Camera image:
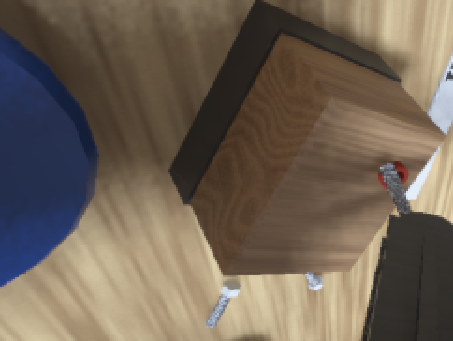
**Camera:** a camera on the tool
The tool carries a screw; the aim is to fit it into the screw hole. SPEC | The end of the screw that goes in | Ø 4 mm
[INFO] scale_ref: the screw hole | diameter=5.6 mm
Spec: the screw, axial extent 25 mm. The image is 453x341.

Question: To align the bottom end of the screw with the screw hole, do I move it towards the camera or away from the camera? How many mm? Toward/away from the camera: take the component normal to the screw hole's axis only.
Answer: 8 mm away
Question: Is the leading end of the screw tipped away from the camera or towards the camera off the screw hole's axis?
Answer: towards
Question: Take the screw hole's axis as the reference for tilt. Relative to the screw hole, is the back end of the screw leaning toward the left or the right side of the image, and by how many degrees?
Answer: Toward the left side, 14 degrees
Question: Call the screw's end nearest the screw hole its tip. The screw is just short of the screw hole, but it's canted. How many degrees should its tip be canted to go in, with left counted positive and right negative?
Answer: +14°
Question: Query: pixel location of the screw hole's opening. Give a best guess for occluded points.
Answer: [395, 178]
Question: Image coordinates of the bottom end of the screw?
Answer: [386, 166]
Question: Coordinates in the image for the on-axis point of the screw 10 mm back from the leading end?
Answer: [399, 199]
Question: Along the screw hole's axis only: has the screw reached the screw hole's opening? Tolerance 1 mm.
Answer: yes
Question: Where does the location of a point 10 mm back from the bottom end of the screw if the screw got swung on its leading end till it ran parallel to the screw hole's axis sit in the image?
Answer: [404, 190]
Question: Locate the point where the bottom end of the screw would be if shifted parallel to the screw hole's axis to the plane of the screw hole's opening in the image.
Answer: [384, 164]
